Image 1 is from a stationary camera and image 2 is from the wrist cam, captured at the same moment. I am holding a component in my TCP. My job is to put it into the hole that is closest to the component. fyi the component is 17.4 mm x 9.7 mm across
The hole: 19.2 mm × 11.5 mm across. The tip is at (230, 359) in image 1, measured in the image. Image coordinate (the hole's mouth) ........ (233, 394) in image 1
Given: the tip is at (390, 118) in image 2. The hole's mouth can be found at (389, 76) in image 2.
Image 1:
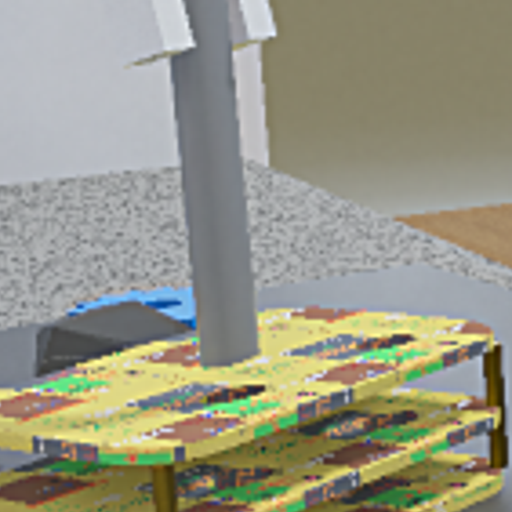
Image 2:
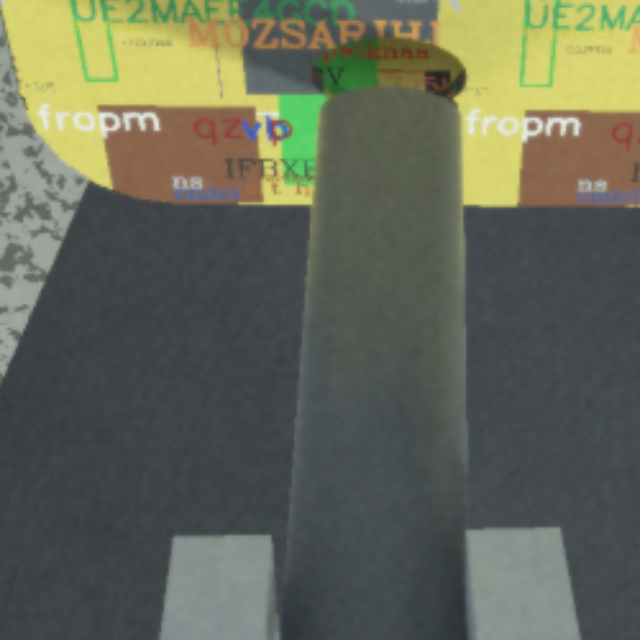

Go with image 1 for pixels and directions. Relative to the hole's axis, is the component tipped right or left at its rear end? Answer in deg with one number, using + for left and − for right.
+1

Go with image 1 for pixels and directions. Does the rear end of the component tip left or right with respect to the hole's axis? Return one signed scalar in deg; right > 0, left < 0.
-1

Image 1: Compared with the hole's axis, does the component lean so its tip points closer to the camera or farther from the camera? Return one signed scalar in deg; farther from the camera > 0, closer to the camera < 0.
+2

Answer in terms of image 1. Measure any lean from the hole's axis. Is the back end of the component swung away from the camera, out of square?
No
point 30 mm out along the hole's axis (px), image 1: (222, 263)
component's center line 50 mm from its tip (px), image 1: (209, 138)
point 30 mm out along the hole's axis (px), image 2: (392, 241)
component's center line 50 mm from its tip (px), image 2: (381, 435)
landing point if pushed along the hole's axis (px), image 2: (389, 77)
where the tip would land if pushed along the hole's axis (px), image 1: (233, 394)

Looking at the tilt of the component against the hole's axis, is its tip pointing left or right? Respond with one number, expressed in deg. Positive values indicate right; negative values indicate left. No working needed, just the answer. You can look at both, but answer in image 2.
+2

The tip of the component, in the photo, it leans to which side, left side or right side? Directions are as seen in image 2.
right

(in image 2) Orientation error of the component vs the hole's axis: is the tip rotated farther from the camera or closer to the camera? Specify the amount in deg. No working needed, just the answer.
closer, 1°
